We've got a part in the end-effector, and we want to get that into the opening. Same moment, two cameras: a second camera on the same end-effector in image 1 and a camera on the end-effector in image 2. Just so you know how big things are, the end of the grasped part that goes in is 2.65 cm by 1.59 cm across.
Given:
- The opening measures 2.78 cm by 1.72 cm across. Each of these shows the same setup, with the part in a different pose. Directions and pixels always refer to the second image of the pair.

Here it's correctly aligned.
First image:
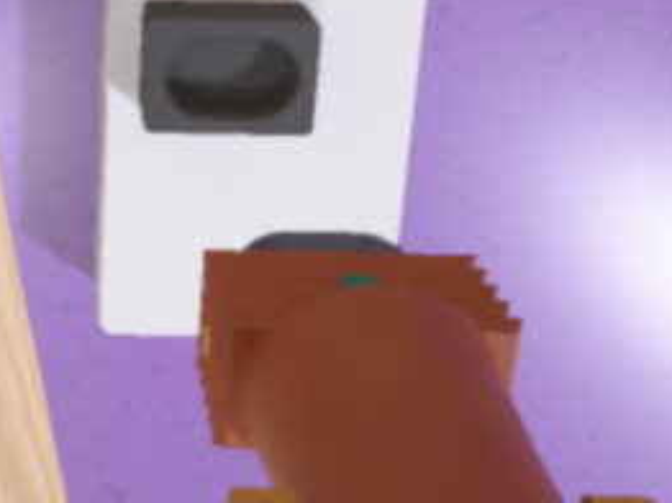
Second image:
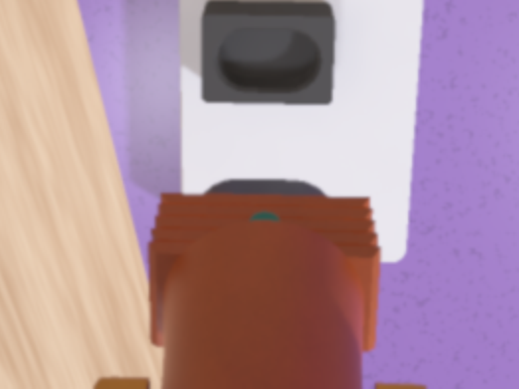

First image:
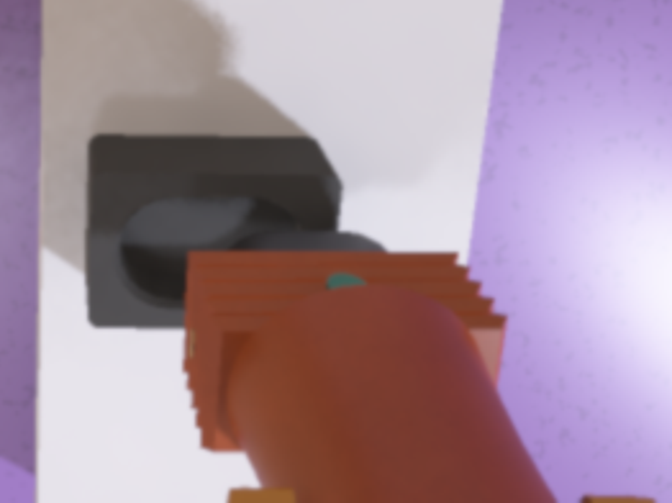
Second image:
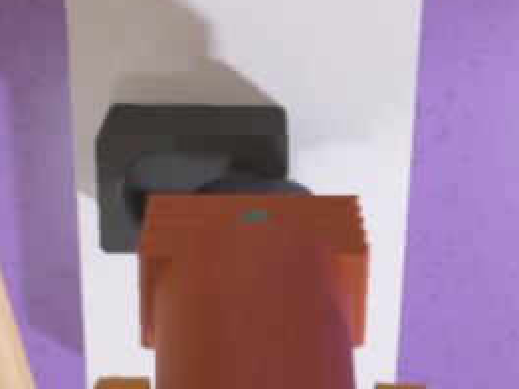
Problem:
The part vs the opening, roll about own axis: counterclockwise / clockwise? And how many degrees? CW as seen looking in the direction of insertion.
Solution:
0°
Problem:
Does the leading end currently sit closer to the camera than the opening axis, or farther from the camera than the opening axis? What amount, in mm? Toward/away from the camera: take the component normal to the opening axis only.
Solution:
1.5 mm closer
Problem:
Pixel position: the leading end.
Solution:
[252, 215]
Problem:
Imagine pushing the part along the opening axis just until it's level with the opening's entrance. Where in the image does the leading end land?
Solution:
[253, 194]
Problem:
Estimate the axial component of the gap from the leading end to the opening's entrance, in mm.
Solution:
6.3

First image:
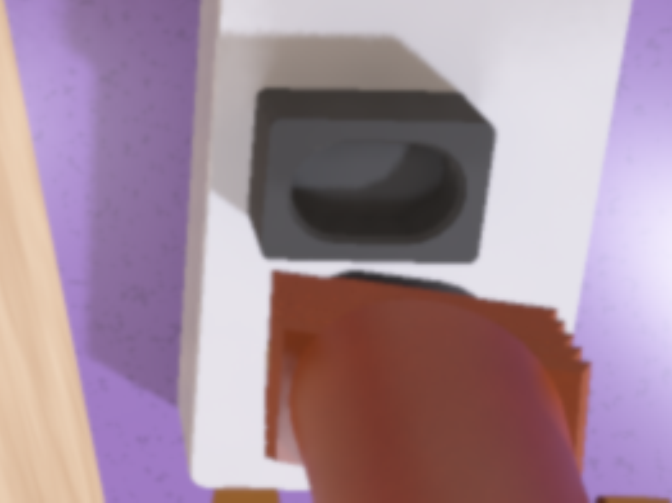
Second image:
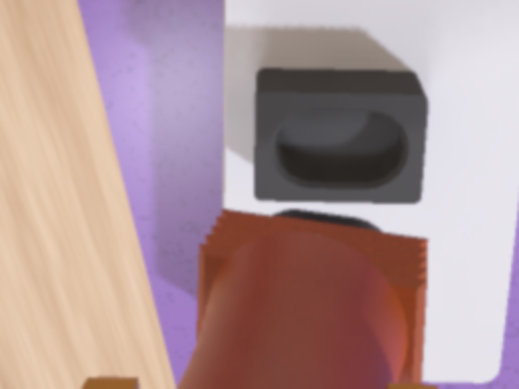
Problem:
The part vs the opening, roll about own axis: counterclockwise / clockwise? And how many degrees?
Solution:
0°
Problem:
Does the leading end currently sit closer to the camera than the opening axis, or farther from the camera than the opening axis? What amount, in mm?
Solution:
5.4 mm farther
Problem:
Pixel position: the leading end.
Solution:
[325, 252]
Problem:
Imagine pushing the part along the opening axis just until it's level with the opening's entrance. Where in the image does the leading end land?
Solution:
[317, 174]
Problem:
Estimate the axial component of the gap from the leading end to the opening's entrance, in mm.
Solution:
24.7

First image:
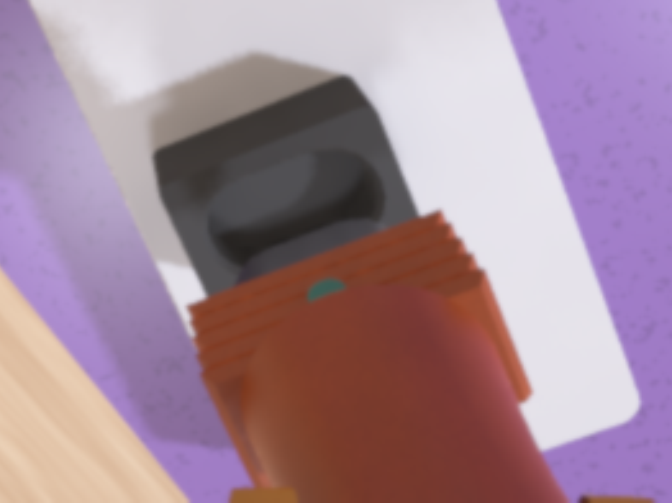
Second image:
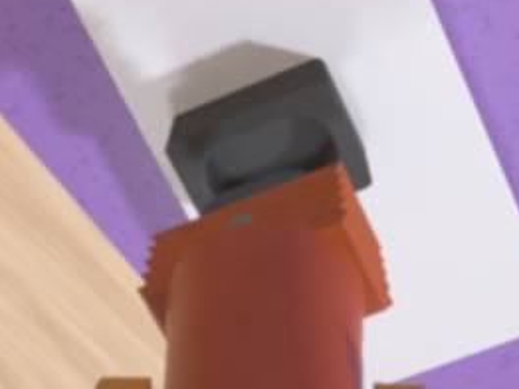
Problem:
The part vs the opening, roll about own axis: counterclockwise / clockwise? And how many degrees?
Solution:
0°
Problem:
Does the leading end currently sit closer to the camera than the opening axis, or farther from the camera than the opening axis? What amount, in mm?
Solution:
0.4 mm closer
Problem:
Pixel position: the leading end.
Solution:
[266, 216]
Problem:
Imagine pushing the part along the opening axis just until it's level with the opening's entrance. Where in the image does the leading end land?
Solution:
[267, 164]
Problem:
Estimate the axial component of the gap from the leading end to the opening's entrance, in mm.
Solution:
17.2
